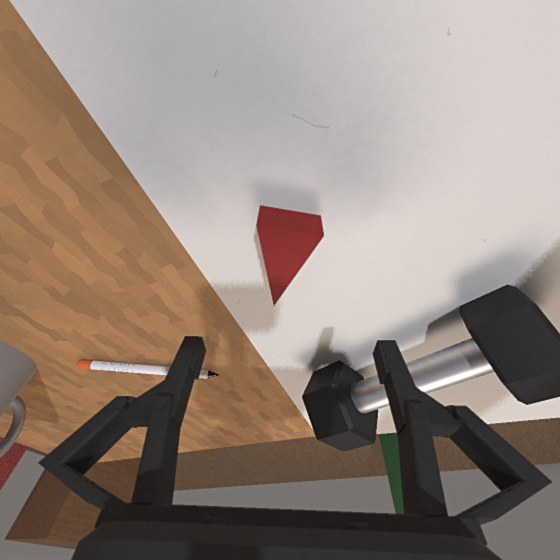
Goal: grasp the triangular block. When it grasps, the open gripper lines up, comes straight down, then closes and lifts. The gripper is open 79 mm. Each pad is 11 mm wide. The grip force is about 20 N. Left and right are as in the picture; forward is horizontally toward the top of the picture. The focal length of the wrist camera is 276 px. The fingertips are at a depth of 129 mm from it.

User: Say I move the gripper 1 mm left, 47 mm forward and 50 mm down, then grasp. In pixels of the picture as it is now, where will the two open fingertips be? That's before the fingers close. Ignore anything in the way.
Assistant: (209, 200) and (371, 201)

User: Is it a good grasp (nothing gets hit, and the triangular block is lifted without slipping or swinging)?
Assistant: No.
